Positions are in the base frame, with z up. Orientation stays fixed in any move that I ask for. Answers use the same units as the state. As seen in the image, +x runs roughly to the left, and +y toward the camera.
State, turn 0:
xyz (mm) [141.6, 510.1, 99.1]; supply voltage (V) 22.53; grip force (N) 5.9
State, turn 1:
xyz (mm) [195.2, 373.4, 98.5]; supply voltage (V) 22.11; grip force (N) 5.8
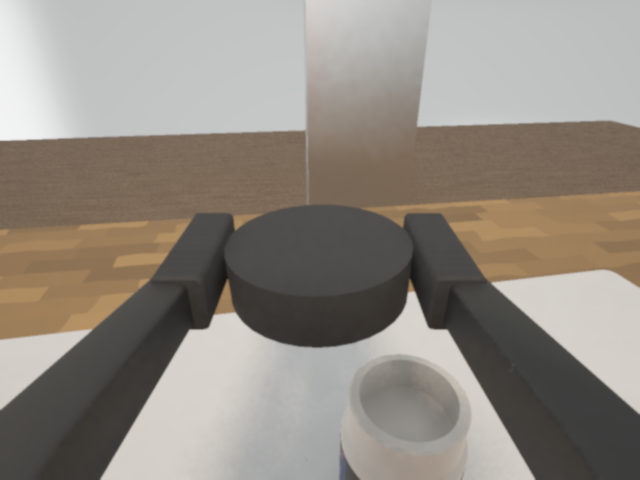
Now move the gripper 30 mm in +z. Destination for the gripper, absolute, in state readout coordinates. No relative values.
[195.2, 373.4, 128.5]
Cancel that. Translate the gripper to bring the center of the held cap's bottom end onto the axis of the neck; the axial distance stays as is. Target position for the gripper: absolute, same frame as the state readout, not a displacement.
[168.5, 367.3, 98.5]
